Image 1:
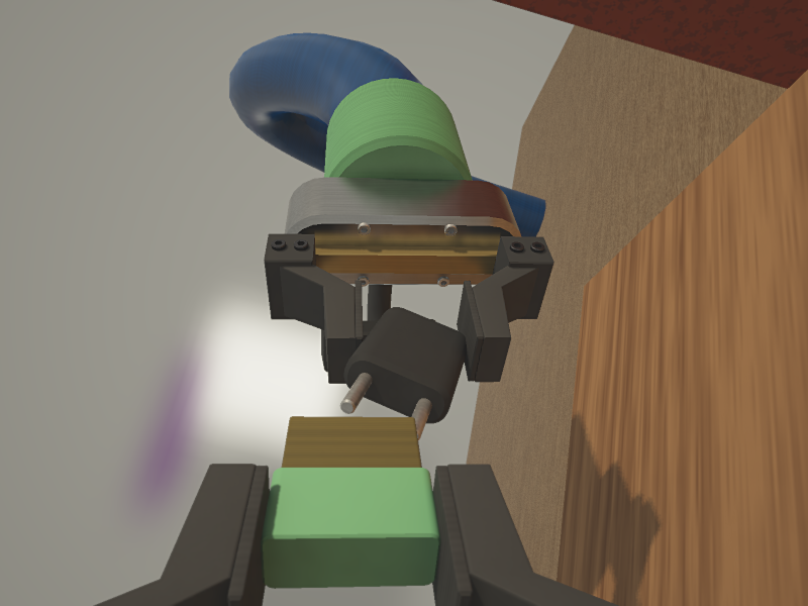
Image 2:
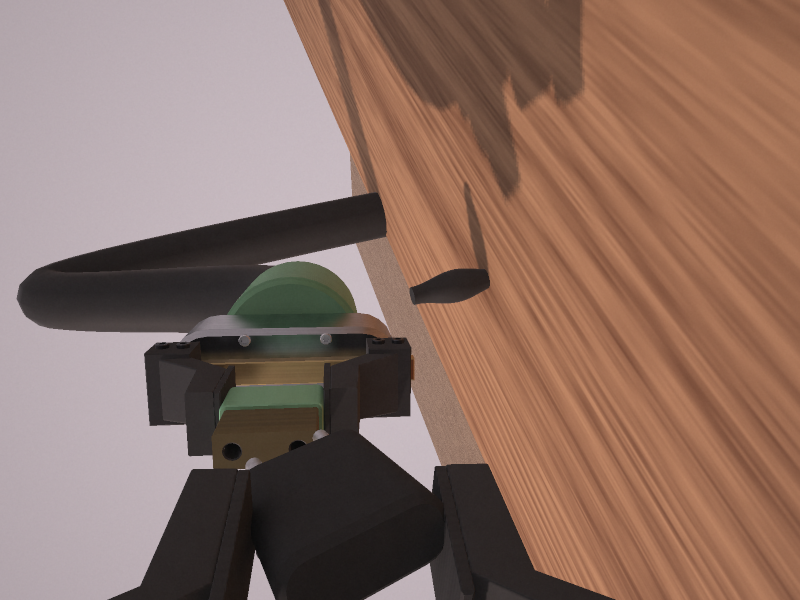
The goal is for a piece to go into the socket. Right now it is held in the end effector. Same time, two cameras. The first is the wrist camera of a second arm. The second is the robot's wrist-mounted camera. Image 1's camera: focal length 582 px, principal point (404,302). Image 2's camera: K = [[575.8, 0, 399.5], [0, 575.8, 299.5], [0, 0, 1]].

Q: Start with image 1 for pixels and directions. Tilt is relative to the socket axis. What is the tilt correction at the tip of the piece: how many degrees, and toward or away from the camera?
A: 7° away from the camera
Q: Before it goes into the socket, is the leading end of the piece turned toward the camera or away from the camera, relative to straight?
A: toward
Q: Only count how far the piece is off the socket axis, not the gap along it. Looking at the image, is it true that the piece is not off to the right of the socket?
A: No
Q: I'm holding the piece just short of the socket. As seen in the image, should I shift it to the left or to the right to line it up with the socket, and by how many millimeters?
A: To the left, 7.0 mm
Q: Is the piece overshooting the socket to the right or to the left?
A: right
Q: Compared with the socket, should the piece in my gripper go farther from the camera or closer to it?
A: It should go closer to the camera.
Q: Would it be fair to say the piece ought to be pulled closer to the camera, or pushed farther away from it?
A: pulled
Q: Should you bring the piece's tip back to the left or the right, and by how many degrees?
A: The right, 17°
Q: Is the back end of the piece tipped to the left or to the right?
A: right
